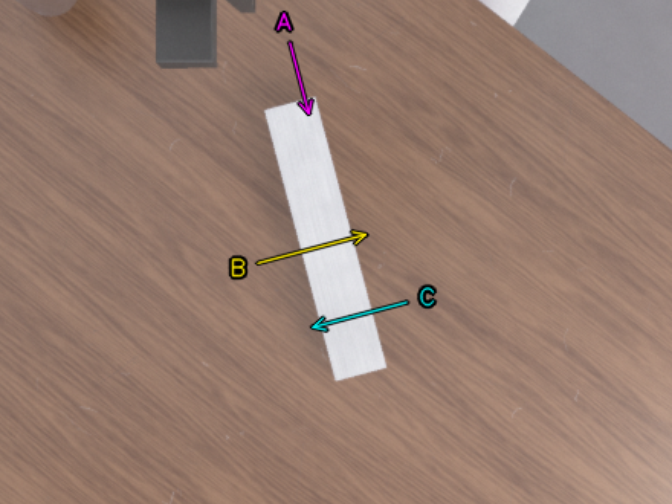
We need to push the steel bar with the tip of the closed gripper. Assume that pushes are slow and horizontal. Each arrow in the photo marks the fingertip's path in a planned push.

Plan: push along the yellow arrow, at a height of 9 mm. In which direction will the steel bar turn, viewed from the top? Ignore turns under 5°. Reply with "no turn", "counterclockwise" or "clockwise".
counterclockwise
